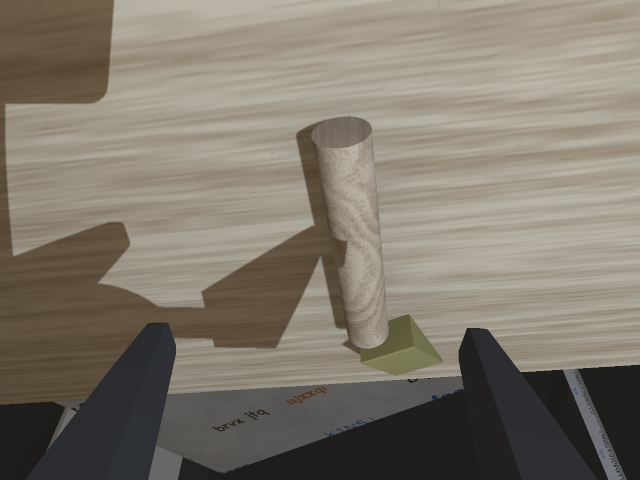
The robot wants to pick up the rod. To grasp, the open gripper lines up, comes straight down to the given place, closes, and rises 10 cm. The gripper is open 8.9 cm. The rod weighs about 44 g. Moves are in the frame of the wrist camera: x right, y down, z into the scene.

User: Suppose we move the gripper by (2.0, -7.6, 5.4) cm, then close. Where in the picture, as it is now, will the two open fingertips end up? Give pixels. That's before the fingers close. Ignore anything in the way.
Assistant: (260, 128) and (472, 132)

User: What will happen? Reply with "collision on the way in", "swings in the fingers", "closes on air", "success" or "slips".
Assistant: success

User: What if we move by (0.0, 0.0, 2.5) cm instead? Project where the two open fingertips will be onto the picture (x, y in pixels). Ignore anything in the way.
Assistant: (194, 320) and (441, 324)

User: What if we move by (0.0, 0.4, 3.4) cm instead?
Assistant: (200, 328) and (435, 332)
